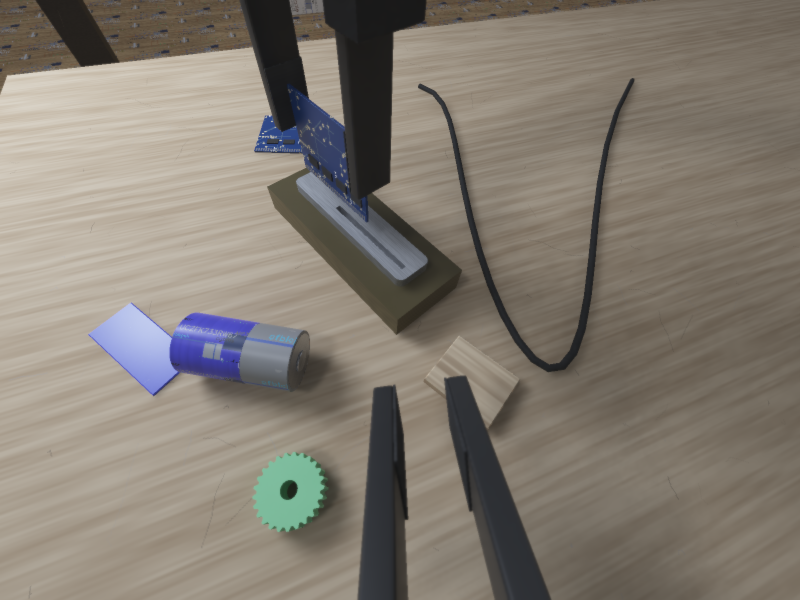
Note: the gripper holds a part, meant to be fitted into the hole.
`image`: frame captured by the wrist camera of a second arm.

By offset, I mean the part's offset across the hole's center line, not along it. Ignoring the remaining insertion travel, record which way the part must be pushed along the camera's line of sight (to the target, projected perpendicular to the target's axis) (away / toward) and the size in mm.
Toward, 25 mm
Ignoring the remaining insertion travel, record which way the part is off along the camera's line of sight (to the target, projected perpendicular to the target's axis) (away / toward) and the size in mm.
Away, 25 mm
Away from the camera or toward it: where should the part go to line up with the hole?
Toward it
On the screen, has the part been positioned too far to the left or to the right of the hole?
It has been positioned too far to the left.
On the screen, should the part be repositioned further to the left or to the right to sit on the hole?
It should be repositioned further to the right.
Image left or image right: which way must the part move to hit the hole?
Image right
